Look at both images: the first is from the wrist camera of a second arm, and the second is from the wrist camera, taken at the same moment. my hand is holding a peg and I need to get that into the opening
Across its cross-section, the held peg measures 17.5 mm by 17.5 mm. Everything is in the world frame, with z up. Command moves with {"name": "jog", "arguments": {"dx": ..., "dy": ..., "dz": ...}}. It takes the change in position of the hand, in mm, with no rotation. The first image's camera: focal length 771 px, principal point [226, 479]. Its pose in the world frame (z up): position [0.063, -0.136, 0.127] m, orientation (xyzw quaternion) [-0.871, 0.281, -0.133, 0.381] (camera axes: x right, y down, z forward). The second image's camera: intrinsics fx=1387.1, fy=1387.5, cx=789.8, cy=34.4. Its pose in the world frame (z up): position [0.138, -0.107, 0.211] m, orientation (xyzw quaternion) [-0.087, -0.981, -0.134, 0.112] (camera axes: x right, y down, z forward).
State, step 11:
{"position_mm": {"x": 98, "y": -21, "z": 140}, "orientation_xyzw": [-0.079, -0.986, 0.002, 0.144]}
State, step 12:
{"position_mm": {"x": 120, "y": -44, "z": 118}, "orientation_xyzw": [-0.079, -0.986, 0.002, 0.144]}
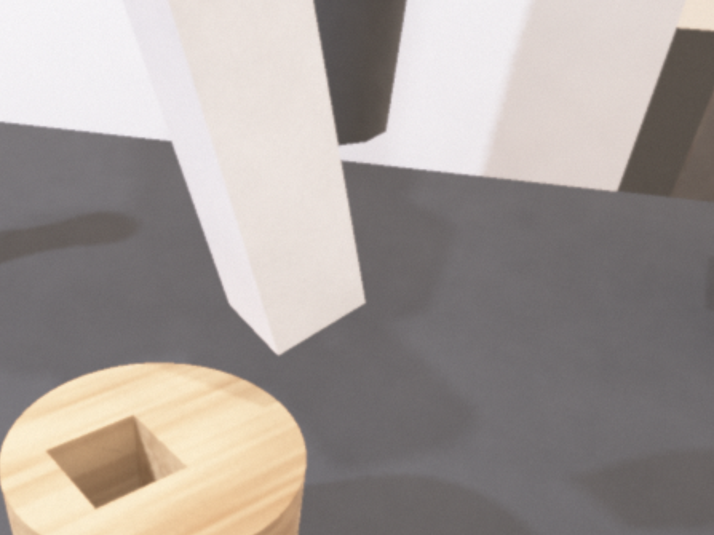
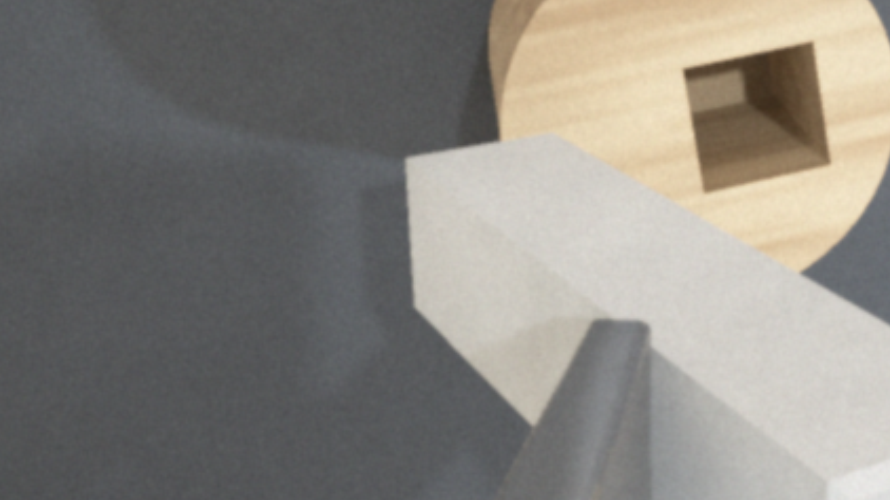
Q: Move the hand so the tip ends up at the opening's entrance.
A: {"name": "jog", "arguments": {"dx": -37, "dy": 2, "dz": -18}}
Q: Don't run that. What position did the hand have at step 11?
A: {"x": 98, "y": -21, "z": 140}
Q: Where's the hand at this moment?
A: {"x": 120, "y": -44, "z": 118}
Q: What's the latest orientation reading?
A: [-0.079, -0.986, 0.002, 0.144]
